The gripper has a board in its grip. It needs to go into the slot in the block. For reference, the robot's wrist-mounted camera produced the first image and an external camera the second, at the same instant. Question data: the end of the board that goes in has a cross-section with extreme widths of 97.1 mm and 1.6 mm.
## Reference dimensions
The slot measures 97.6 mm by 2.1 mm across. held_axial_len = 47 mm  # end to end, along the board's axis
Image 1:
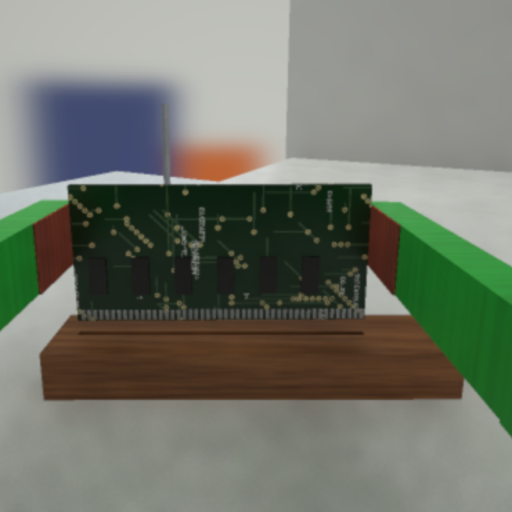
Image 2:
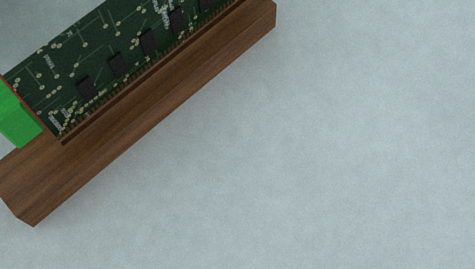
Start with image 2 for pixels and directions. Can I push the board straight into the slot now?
Yes. It's lined up and straight, so guide it straight in.
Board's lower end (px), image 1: [221, 319]
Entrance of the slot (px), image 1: [221, 332]
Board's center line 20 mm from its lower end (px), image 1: [221, 263]
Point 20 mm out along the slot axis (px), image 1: [221, 278]
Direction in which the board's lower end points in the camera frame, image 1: [0.00, 0.98, 0.17]
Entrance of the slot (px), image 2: [158, 67]
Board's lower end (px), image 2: [156, 61]
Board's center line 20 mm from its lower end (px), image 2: [146, 32]
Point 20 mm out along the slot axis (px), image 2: [148, 40]
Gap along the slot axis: 0.51 cm
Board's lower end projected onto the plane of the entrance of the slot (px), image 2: [158, 67]
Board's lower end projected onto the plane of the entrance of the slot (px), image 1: [221, 332]

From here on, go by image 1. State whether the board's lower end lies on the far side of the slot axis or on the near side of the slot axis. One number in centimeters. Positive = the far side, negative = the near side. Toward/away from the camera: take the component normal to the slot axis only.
0.02

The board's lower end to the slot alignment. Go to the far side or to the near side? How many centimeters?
Near side, 0.02 cm
